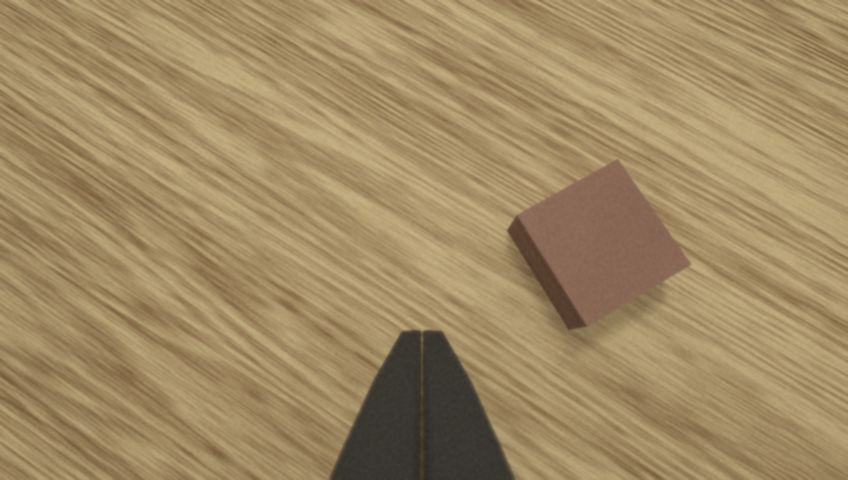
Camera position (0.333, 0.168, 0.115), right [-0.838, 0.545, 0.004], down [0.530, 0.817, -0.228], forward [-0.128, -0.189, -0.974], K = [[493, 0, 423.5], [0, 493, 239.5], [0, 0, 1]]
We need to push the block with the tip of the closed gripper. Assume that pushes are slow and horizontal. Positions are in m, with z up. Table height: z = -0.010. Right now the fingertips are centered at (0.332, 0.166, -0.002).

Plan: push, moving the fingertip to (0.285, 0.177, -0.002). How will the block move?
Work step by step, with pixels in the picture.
The push goes from (422, 344) to (609, 275).
In the picture, it goes mostly right.
The center of mass is at (592, 246).
The push's line passes below the center of mass.
Pushing right, below the center of mass, turns it counterclockwise.
Answer: It slides, and turns counterclockwise by about 35° (seen from above).
